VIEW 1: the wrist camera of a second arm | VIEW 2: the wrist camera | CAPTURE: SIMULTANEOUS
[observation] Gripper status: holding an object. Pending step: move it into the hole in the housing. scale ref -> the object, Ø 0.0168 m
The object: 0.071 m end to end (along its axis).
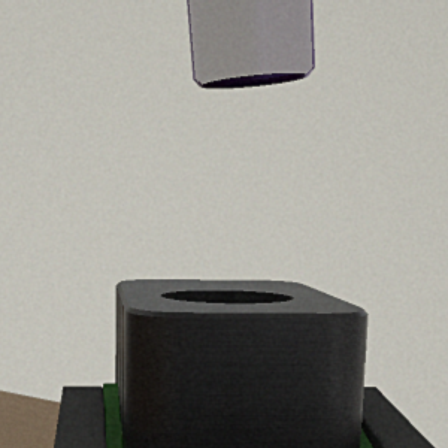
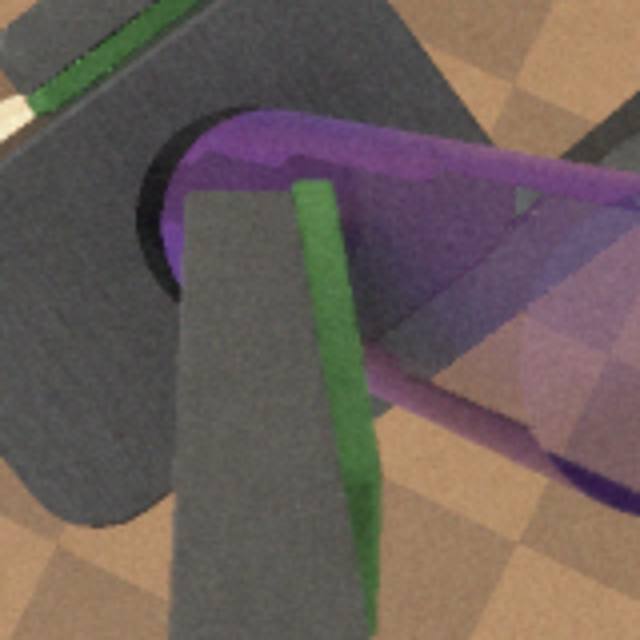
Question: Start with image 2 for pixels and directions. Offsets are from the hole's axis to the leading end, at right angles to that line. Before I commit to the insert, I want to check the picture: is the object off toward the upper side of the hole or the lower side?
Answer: It's off toward the upper side in the picture.
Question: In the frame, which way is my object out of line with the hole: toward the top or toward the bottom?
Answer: top
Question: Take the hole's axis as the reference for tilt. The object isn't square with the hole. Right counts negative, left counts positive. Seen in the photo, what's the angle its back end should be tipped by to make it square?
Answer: 13°
